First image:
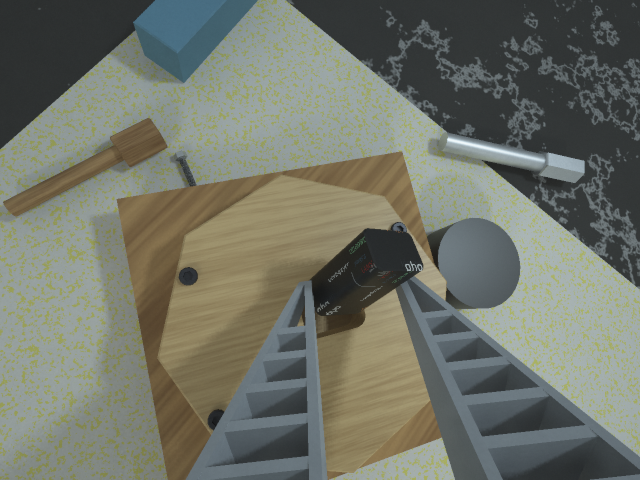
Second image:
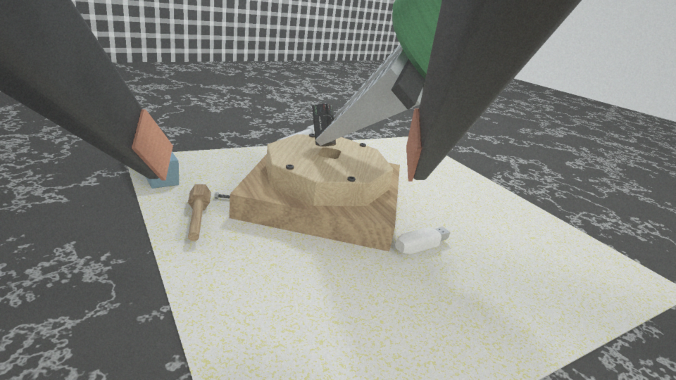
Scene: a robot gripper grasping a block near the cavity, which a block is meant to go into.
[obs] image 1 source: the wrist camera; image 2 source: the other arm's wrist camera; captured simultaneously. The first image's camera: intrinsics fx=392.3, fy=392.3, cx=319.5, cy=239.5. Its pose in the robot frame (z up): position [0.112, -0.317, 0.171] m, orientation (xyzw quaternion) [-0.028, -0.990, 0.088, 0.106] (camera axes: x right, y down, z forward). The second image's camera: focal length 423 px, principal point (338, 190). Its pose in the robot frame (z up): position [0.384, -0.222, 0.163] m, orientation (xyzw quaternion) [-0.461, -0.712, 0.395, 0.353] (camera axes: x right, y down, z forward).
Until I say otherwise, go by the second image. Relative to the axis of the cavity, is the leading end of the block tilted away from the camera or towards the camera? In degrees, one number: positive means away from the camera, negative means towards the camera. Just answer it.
-28
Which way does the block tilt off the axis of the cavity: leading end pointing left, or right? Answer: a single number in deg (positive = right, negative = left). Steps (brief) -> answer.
Leading end at (326, 145)
30 mm back along its center line: (322, 107)
If it were straight, that would be at (330, 108)
The difference has a component of 8.6 px left
At about 1.27 px/mm, that's 8.6 / 1.27 = 6.8 mm
Its tail end leans asin(6.8 / 30) = 13° that way, so its leading end points right
Answer: 13
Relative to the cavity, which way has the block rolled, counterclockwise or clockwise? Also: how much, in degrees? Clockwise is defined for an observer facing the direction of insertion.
7° clockwise
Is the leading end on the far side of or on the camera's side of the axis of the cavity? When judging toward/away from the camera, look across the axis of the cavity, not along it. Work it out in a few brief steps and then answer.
The second image: leading end at (326, 145), cavity at (329, 152)
The first image: leading end at (334, 296), cavity at (332, 309)
Let g be the gap along the axis, d the offset away from the second image's camera, and s the offset to the right in the second image
s ≈ -4.0 mm
In the second image it looks 5.8 mm out along the axis: 0.93 g + 0.36 d = 5.8
In the first image it looks 0.8 mm out along the axis: 0.24 g + 0.92 d + 0.32 s = 0.8
Solving: g = 6.0 mm, d = 0.7 mm
Answer: far side
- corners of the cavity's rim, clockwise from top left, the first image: (296, 293), (356, 278), (368, 324), (307, 341)
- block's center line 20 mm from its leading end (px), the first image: (370, 268)
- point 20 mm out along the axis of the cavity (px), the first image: (348, 308)
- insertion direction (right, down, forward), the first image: [-0.21, 0.18, 0.96]
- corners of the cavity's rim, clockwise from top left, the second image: (322, 146), (341, 150), (337, 159), (317, 155)
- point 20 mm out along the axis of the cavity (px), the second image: (333, 129)
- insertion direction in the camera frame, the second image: [-0.14, 0.89, 0.44]
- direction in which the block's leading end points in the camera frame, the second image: [0.09, 1.00, -0.02]
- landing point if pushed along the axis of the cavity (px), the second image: (325, 151)
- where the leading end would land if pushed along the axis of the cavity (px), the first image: (330, 297)
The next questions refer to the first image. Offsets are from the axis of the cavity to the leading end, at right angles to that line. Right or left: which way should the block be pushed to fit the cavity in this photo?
It should be pushed to the right.
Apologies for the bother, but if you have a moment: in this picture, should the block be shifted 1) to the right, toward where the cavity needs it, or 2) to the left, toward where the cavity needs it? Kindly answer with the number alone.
1
